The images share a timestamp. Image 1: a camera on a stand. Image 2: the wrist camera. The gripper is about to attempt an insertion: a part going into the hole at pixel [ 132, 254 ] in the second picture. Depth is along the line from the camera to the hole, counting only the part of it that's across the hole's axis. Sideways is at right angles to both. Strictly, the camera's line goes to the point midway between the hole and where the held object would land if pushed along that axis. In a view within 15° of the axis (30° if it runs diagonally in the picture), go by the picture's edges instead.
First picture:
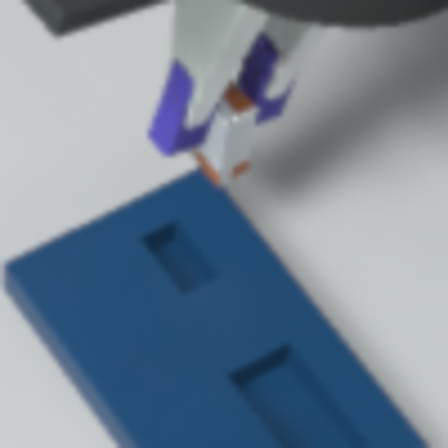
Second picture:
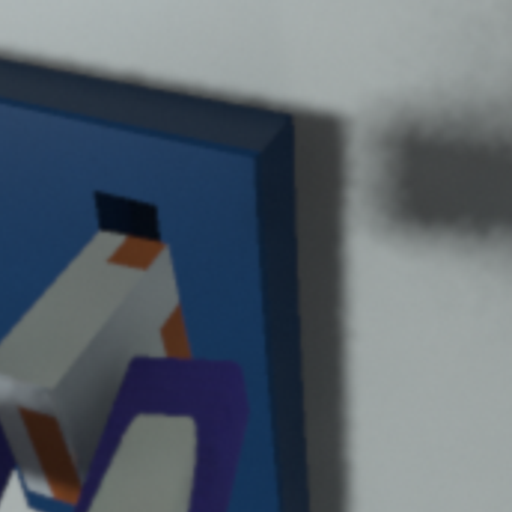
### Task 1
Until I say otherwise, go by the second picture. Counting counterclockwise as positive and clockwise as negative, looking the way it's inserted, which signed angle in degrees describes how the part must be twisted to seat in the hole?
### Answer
-3°
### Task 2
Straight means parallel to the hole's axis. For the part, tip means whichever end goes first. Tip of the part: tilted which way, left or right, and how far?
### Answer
2° to the left
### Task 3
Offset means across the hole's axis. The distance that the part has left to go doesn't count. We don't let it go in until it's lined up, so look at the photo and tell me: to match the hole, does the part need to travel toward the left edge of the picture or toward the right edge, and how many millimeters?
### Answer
Toward the left edge, 4.5 mm
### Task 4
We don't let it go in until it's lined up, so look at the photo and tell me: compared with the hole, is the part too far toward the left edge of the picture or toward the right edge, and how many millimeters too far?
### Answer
Toward the right edge, 4.5 mm
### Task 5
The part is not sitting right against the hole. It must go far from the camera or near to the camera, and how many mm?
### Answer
Far from the camera, by 14.8 mm.
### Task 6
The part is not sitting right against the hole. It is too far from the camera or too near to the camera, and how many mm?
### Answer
Too near to the camera, by 14.8 mm.
